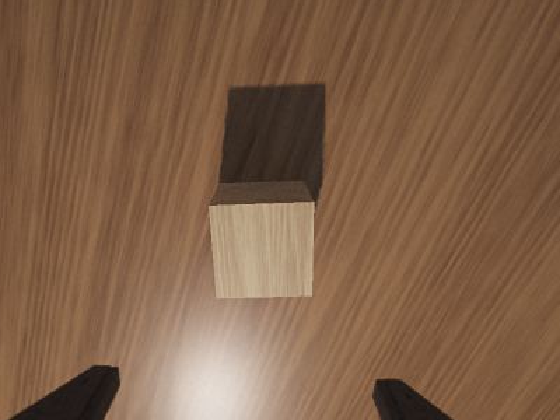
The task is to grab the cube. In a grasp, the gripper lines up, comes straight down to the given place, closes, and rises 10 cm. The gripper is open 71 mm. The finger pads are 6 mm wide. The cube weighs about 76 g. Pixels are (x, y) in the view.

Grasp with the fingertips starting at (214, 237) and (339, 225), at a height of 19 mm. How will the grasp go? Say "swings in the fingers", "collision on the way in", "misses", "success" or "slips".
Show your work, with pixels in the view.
Way in: clear.
The fingers overlap it by 31 mm from their tips.
Width at the pads: 50 mm
Once gripped, the pads press on it head-on.
Weight: about 76 g
Center of mass: (262, 236), 1 mm horizontally from the middle of where it's gripped
The pads can hold that.
Answer: success
